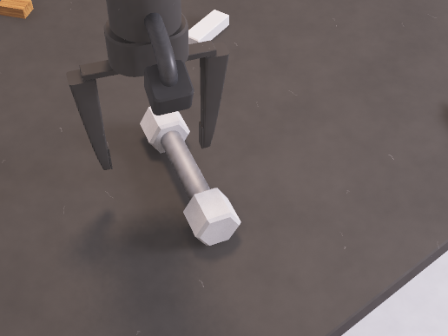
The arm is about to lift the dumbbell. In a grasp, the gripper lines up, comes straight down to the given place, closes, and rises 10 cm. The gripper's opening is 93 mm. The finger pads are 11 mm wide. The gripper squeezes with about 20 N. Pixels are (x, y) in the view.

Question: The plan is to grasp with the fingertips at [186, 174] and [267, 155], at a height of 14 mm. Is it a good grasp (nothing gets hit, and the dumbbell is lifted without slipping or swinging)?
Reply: No.
